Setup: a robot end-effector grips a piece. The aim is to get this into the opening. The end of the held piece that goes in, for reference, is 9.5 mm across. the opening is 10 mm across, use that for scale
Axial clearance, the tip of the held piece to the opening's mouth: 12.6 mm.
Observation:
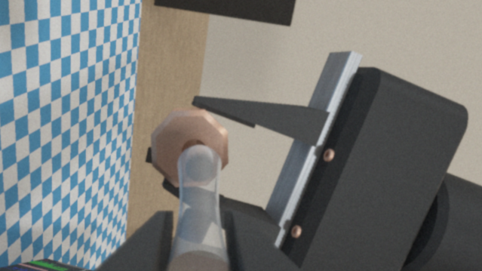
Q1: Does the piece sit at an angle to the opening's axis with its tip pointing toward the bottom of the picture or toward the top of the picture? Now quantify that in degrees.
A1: 16° up
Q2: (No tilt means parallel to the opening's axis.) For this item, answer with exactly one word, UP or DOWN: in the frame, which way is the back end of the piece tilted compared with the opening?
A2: DOWN
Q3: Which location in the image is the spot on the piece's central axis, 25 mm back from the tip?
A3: [199, 188]
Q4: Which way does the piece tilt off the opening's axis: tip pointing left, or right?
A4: Right
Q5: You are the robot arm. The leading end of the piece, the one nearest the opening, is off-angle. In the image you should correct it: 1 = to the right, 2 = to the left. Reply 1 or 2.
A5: 2
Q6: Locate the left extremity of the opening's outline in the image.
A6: [181, 151]
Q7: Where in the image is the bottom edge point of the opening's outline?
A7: [194, 164]
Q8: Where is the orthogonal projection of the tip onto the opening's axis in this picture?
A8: [195, 156]
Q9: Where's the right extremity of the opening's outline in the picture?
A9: [207, 151]
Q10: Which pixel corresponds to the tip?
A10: [199, 155]
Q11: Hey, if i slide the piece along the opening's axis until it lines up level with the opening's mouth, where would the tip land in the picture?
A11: [198, 150]
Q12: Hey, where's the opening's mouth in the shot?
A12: [194, 151]
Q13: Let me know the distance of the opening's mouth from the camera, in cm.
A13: 17.3 cm
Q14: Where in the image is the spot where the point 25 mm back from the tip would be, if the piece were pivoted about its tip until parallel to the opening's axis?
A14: [201, 167]
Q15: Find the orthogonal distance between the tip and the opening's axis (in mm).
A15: 2
